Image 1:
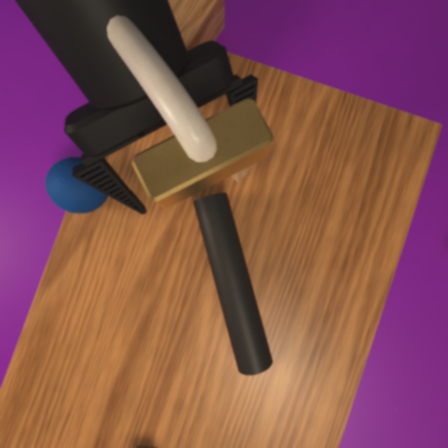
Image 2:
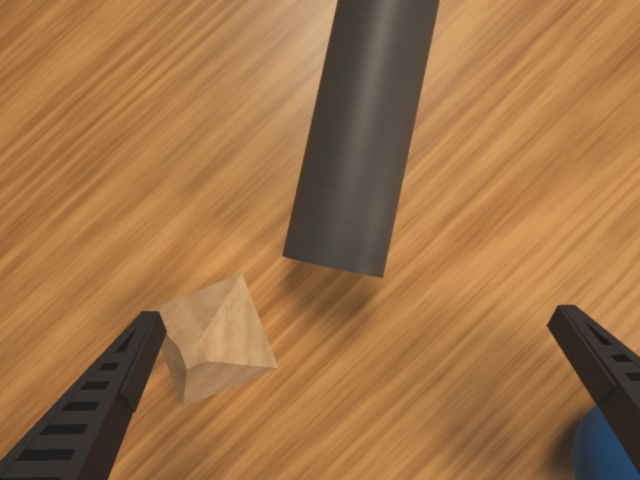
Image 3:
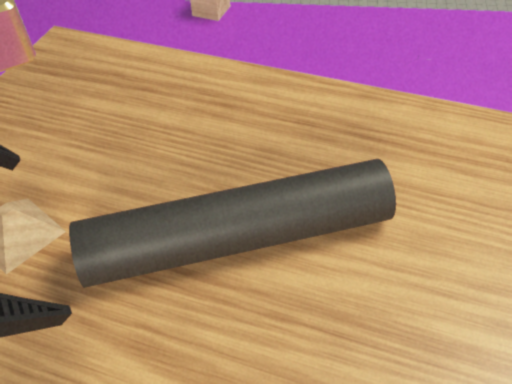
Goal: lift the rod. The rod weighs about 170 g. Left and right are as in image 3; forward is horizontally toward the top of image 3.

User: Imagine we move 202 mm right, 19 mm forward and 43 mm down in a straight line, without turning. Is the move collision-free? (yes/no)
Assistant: no
